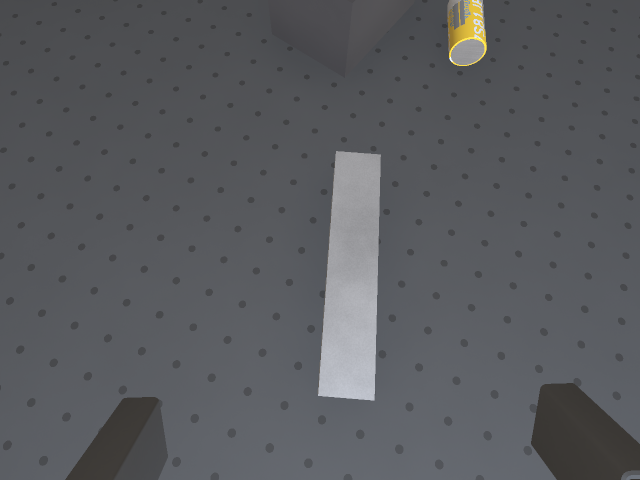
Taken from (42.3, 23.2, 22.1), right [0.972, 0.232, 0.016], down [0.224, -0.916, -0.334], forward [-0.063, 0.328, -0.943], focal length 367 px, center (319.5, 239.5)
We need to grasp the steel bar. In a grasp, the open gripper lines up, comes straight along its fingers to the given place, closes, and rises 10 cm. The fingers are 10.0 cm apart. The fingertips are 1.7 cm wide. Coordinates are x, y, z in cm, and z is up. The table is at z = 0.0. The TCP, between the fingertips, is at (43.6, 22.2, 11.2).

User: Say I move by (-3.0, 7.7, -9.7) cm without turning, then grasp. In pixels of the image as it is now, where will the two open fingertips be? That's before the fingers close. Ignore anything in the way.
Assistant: (227, 247) and (396, 244)

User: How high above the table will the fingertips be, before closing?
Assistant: 1.5 cm

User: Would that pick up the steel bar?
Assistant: Yes

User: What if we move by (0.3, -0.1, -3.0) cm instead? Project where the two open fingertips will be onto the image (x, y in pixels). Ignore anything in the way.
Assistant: (206, 419) and (494, 409)
